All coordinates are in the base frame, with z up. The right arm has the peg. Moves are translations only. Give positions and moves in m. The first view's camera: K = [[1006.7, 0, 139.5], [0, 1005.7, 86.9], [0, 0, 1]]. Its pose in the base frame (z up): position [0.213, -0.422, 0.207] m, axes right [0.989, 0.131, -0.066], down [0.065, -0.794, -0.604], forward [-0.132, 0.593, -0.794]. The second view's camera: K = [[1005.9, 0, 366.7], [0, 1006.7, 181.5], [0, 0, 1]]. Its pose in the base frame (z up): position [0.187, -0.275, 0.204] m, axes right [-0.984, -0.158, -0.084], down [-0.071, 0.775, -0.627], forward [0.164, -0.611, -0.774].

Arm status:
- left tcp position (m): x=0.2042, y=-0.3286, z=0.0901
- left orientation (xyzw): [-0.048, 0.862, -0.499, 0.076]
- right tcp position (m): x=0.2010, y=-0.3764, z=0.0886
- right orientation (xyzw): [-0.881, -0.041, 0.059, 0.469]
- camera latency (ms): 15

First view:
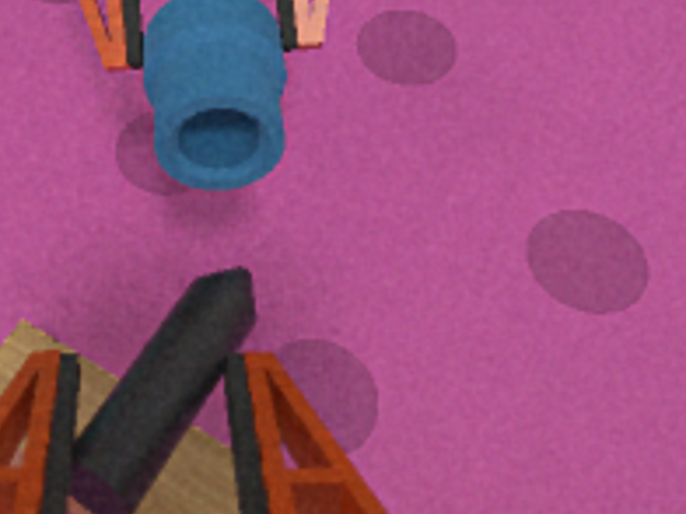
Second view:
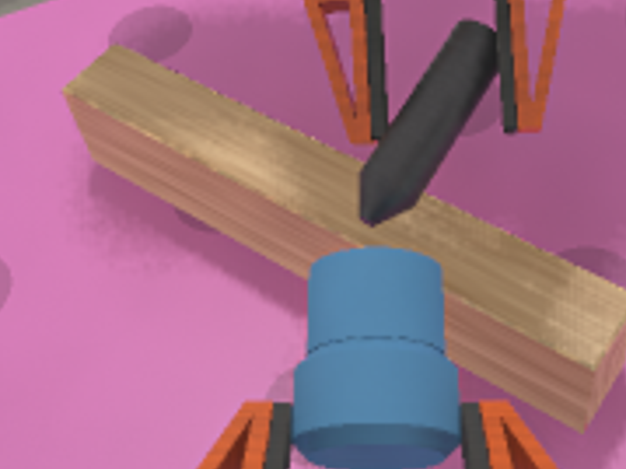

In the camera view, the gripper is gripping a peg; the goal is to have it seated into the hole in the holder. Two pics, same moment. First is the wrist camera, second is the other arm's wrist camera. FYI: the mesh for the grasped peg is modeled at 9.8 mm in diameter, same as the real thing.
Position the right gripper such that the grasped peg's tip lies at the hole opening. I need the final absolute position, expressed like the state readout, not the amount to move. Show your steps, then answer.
Now at x=0.2010, y=-0.3764, z=0.0886
Move by x=-0.0043, y=0.0143, z=0.0084
x: 0.2010 - 0.0043 = 0.1967
y: -0.3764 + 0.0143 = -0.3621
z: 0.0886 + 0.0084 = 0.0970
=> x=0.1967, y=-0.3621, z=0.0970
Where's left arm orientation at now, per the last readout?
[-0.048, 0.862, -0.499, 0.076]
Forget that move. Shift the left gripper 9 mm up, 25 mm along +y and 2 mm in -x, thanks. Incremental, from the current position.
x=-0.0020, y=0.0250, z=0.0090
